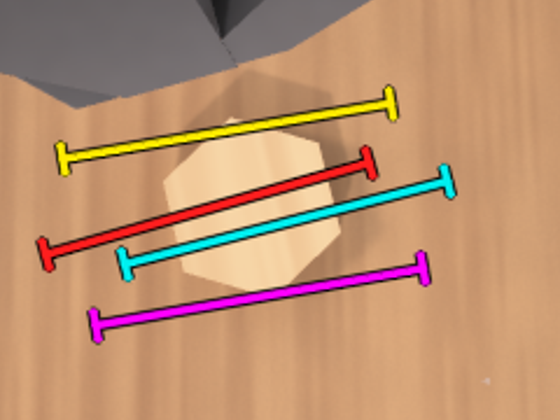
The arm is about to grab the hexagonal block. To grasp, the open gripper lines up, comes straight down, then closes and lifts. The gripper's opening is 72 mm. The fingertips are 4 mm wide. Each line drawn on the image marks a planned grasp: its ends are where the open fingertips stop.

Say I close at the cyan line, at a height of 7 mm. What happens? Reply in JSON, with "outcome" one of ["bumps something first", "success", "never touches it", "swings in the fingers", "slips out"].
{"outcome": "success"}
